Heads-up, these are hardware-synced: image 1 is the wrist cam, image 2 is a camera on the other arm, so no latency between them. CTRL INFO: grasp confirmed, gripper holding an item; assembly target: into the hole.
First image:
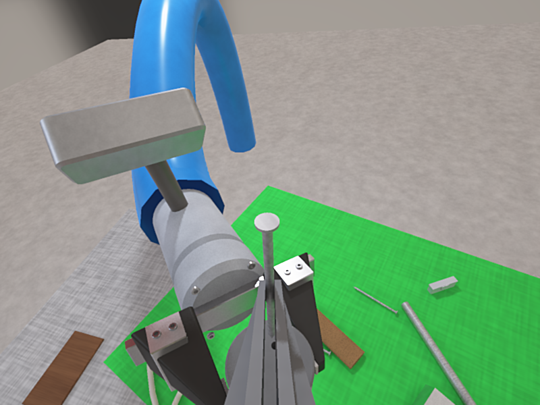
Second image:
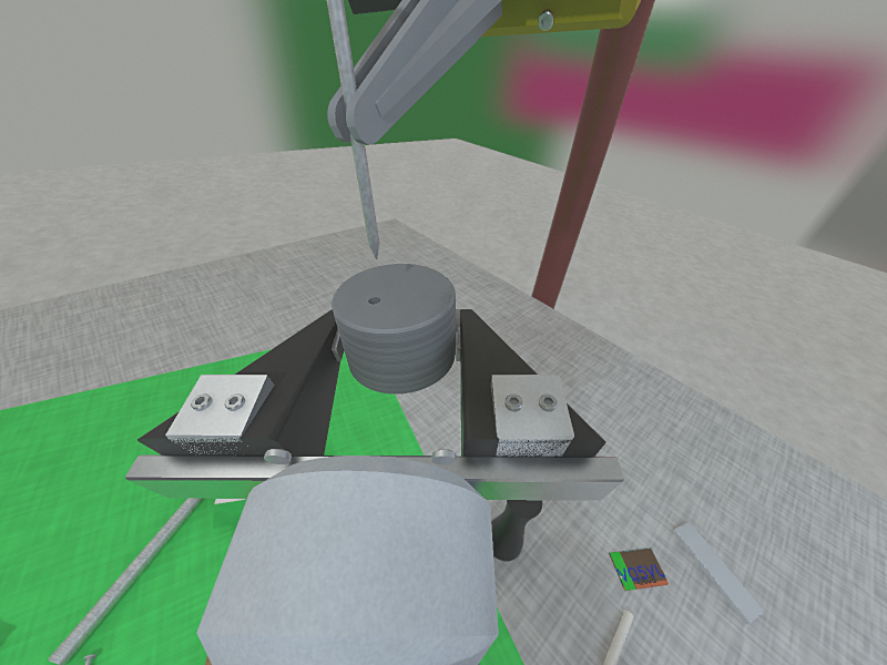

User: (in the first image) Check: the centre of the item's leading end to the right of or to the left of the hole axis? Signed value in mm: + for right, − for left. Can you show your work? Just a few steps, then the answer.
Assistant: Tip at (271, 337), hole at (275, 345)
Gap along the axis ≈ 13.2 mm
Pushed straight in, it lands at (272, 351)
Its miss has a component of 3.0 px left
Scale that way ≈ 2.24 px/mm
Offset = 3.0 / 2.24 = 1.3 mm
Answer: -1.3
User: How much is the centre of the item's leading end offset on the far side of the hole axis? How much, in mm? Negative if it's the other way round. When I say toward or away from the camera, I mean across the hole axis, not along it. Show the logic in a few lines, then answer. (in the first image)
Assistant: The first image: tip at (271, 337), hole at (275, 345)
The second image: tip at (376, 258), hole at (374, 300)
Let g be the gap along the axis, d the offset away from the first image's camera, and s the offset to the right in the first image
s ≈ -1.4 mm
In the first image it looks 2.9 mm out along the axis: 0.4 g + 0.92 d + 0.01 s = 2.9
In the second image it looks 11.6 mm out along the axis: 0.83 g - 0.4 d + 0.38 s = 11.6
Solving: g = 13.3 mm, d = -2.6 mm
Answer: -2.6
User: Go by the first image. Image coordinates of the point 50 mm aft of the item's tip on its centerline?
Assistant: (268, 262)
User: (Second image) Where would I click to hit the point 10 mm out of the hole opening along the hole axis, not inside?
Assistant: (369, 271)
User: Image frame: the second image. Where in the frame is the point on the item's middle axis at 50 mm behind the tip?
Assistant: (338, 19)
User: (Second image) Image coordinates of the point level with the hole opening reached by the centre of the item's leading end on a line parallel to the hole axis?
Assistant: (383, 297)
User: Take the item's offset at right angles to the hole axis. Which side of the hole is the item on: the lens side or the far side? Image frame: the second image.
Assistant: the far side
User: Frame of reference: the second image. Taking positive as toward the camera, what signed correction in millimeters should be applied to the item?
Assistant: +1.0 mm
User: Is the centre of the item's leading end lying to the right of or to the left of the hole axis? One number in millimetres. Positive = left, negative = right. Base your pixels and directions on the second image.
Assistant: -2.7
